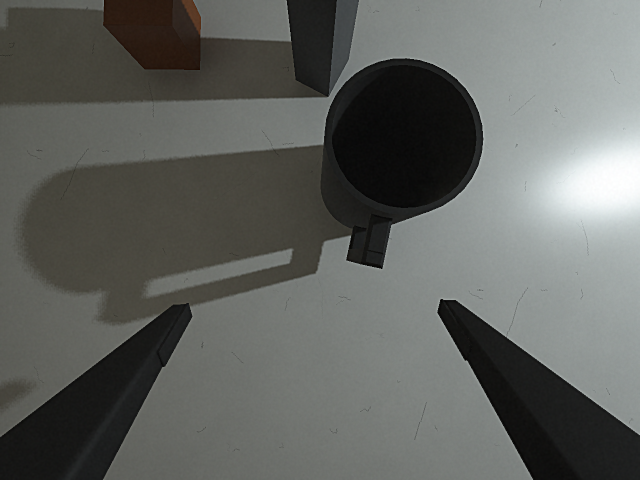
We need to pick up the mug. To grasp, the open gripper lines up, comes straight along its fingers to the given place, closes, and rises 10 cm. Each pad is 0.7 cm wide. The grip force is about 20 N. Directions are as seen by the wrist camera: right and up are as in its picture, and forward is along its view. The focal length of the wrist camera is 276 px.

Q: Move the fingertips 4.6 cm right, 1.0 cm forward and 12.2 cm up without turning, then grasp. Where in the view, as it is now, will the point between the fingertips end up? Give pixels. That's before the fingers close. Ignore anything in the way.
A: [416, 34]

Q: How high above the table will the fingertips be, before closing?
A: 11.8 cm

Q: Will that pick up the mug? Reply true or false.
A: false
